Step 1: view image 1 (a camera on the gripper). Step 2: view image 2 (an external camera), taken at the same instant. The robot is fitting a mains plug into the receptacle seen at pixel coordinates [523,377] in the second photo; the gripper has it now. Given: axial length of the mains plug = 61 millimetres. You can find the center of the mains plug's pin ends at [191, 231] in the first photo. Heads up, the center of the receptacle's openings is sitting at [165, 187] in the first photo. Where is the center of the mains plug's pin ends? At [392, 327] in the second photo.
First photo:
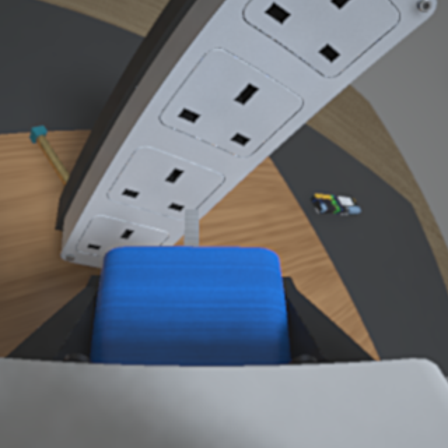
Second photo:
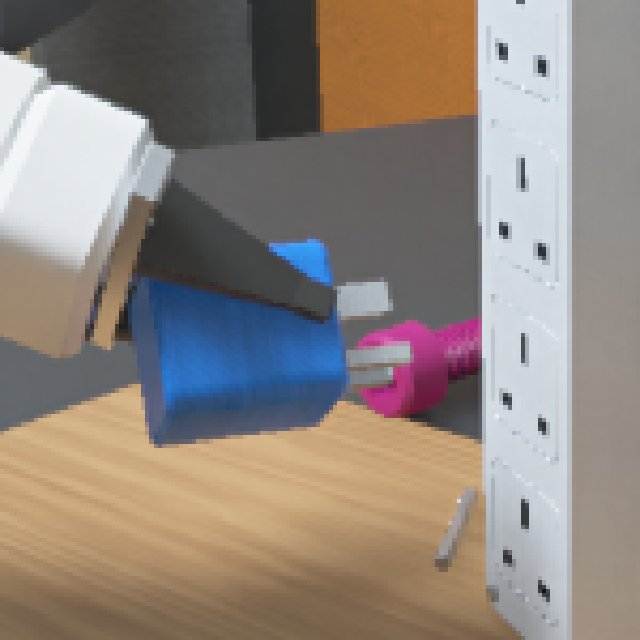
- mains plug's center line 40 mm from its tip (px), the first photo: [190, 353]
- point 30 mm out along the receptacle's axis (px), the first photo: [169, 249]
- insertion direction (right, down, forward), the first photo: [-0.09, -0.90, 0.42]
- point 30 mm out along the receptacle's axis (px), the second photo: [413, 395]
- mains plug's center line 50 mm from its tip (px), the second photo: [191, 351]
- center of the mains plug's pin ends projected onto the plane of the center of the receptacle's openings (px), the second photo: [519, 307]
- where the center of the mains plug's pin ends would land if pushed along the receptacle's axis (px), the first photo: [183, 157]
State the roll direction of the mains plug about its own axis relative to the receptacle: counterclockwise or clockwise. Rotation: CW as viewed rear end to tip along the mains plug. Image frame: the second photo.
counterclockwise
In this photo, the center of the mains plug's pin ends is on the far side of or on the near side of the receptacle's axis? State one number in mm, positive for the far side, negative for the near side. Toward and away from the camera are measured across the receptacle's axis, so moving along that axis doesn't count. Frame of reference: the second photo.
-4
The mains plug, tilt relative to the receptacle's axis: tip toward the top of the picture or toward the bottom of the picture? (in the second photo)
down
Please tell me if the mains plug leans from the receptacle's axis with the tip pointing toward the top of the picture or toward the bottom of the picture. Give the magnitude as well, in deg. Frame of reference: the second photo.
down, 2°
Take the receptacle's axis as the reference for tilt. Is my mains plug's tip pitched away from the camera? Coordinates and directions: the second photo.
No.
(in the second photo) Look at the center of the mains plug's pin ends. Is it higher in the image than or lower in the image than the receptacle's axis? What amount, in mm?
higher, 17 mm
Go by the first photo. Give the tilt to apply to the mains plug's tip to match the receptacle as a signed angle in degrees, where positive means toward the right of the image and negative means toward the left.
-5°
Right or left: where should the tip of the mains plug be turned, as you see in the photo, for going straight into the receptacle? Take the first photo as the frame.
left
